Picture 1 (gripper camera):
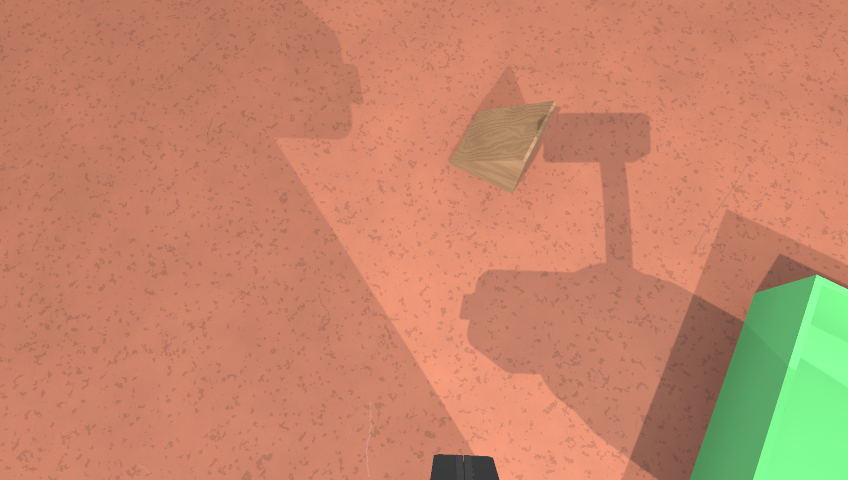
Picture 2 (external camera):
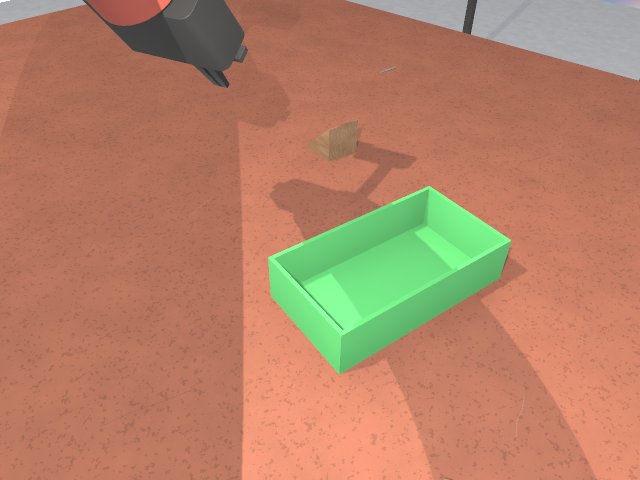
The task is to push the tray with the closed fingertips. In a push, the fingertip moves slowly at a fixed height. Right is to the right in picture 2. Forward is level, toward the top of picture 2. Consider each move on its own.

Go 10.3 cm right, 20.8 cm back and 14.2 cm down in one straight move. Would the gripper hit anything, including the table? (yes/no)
yes

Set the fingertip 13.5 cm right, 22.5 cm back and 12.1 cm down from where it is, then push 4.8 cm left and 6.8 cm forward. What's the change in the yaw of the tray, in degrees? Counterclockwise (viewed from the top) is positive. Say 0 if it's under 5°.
-27

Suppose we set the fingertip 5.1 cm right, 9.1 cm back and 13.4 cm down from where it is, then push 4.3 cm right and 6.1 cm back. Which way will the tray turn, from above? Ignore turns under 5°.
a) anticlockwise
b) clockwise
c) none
a

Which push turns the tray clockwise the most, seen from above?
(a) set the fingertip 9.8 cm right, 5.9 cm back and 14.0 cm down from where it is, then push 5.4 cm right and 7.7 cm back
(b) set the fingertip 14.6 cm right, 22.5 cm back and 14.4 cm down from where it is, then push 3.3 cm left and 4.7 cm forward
(b)

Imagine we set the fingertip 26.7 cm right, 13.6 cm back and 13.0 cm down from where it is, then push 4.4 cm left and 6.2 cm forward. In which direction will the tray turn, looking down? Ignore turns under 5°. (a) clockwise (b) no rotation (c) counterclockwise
c

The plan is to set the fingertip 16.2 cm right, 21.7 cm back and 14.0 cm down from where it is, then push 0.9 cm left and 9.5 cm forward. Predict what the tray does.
It slides, and turns clockwise by about 15° (seen from above).

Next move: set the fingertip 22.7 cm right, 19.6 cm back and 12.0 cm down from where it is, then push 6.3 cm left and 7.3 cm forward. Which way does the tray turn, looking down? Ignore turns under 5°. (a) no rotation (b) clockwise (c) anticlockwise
a

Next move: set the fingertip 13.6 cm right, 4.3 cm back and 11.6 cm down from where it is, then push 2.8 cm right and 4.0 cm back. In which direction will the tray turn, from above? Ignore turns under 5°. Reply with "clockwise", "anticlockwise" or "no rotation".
clockwise
